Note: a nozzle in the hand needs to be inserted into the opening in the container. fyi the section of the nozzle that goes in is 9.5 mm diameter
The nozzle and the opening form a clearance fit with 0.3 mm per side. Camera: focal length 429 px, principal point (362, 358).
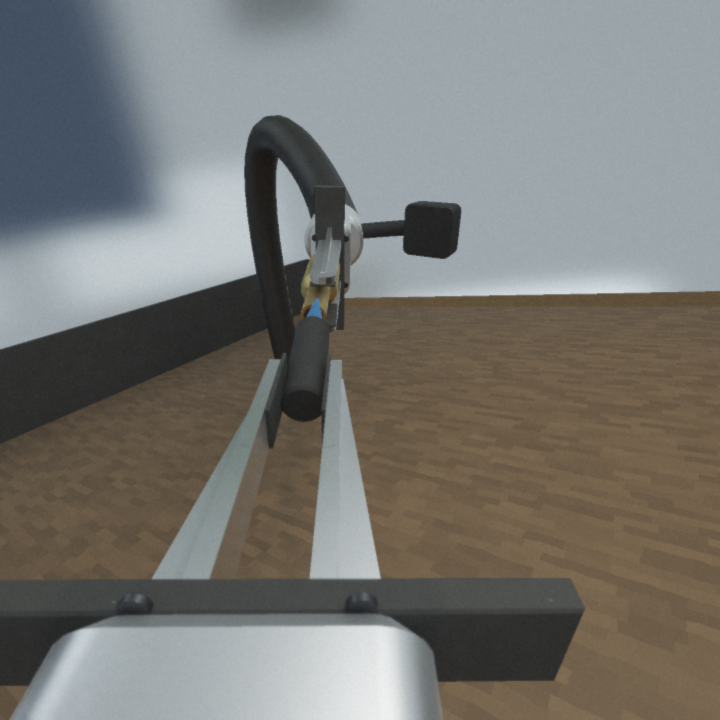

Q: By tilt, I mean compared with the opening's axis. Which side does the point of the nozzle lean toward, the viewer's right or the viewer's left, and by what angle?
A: The viewer's left, 2°
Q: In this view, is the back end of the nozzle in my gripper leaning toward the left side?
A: No
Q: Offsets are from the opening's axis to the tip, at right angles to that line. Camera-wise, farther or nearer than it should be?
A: Nearer
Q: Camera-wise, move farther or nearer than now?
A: Farther
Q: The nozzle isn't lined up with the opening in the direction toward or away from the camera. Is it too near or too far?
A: Too near
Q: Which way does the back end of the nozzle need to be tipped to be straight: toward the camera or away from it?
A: The back end needs to be tipped toward the camera.
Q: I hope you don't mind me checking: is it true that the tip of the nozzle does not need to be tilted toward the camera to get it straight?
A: Yes
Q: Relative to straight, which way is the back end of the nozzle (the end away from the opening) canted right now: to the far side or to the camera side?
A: Far side
